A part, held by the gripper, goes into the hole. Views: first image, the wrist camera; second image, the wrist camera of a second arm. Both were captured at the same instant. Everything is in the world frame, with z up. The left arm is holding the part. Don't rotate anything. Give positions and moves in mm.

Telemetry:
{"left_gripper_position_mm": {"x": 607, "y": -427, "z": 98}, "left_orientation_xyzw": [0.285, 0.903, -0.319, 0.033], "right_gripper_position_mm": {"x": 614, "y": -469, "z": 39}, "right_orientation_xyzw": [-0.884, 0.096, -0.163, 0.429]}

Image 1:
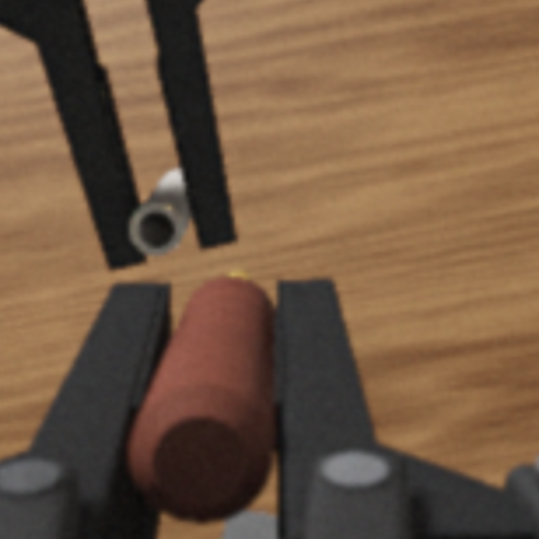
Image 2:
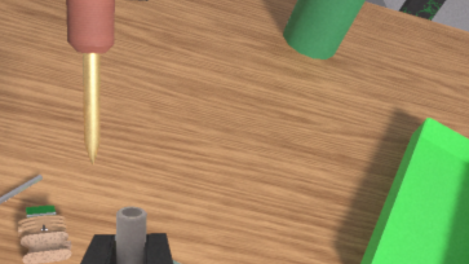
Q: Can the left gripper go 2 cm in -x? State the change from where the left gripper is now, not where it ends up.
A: {"x": -20, "y": 0, "z": 0}

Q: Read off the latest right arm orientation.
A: [-0.884, 0.096, -0.163, 0.429]
